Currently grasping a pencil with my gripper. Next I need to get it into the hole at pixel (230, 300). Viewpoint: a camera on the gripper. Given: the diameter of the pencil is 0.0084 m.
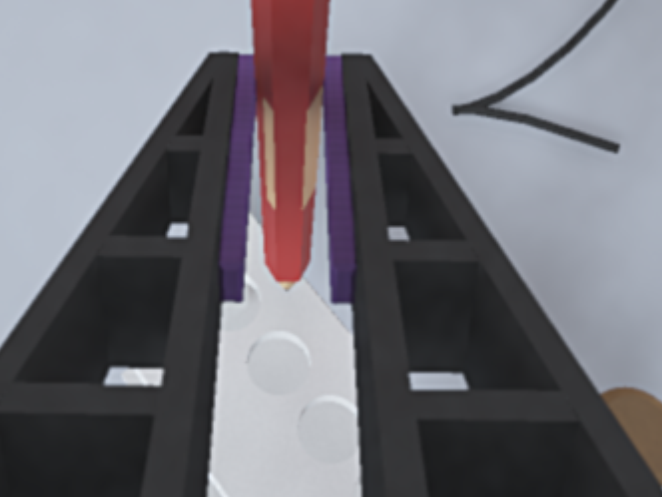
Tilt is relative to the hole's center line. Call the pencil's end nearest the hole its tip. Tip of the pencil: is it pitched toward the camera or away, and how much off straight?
Away, 4°
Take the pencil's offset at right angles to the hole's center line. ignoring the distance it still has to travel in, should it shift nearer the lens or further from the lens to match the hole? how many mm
nearer the lens, 1.8 mm
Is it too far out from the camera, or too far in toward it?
Too far out from the camera, 1.8 mm.
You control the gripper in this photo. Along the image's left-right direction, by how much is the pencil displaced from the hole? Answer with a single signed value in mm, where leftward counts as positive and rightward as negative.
-11.1 mm
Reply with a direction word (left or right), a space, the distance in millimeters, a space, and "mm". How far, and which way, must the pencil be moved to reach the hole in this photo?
left 11.1 mm
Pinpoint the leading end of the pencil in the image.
(287, 288)
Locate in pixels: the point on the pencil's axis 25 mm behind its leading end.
(287, 247)
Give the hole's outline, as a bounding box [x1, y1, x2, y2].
[199, 271, 261, 331]
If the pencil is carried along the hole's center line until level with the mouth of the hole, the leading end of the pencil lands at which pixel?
(286, 290)
